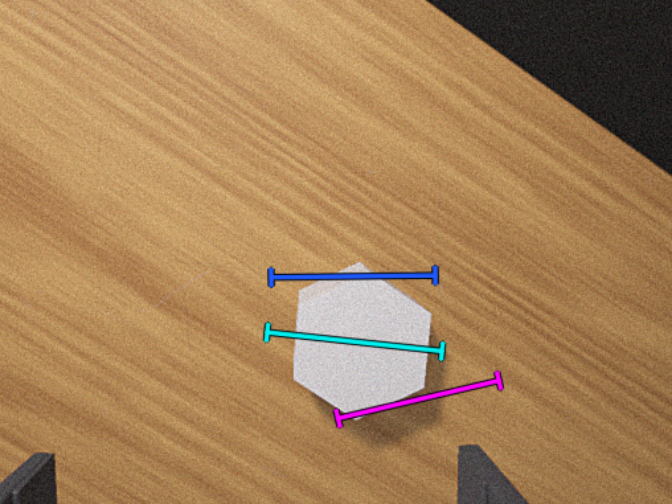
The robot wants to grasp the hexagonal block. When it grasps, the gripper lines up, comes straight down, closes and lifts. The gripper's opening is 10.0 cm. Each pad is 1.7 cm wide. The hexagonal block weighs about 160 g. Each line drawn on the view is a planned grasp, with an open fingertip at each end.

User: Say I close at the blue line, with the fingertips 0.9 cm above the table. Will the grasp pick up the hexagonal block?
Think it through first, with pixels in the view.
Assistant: Open fingertips: [271, 277] and [435, 275]
Way in: clear.
The fingers overlap it by 3.0 cm from their tips.
They meet a corner or a slope.
That's too steep for friction to hold.
Answer: No
